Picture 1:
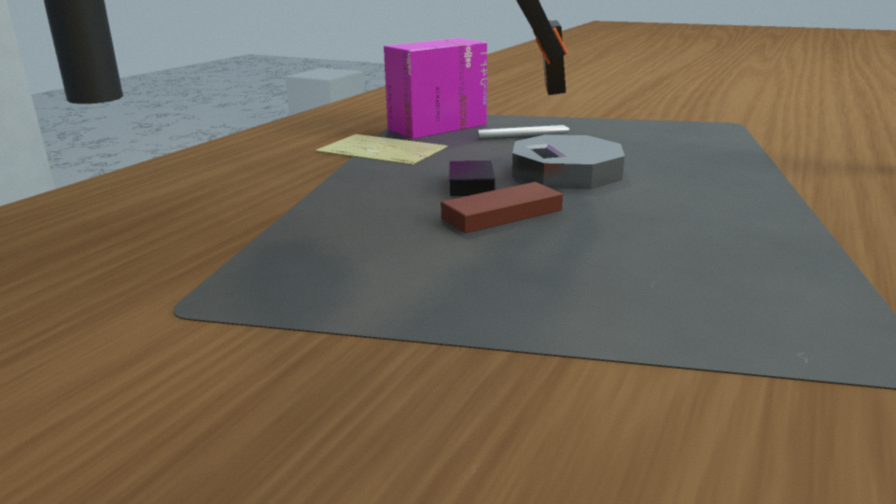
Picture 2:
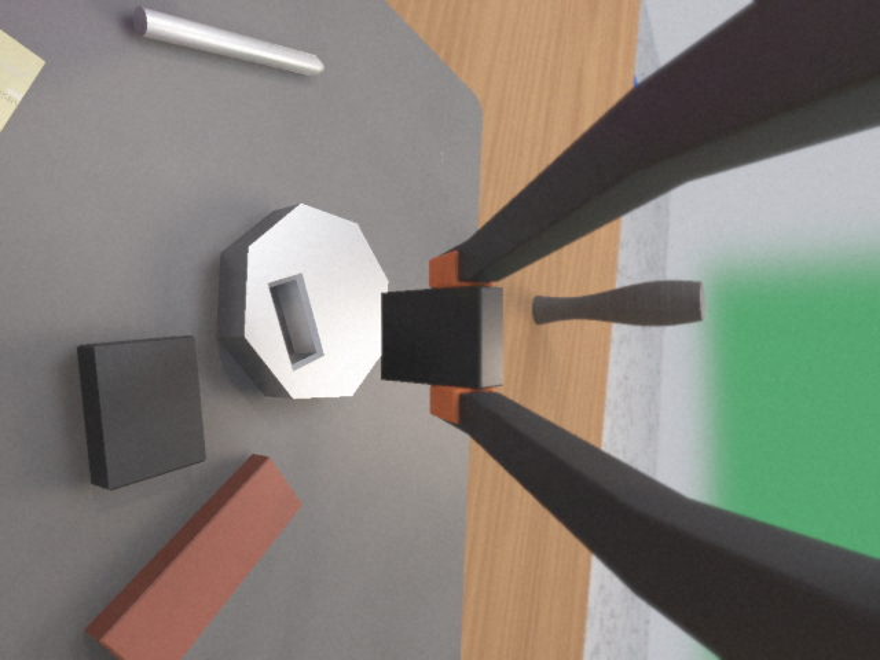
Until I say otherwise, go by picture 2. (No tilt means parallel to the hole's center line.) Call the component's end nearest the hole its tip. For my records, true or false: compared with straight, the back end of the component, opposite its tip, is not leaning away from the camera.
True

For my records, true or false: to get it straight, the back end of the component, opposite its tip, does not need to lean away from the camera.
False

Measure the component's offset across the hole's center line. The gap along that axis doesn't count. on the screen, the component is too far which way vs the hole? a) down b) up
a

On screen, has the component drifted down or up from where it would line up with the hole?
Down

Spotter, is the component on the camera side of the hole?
No

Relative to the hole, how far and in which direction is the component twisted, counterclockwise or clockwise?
It's twisted 18° clockwise.
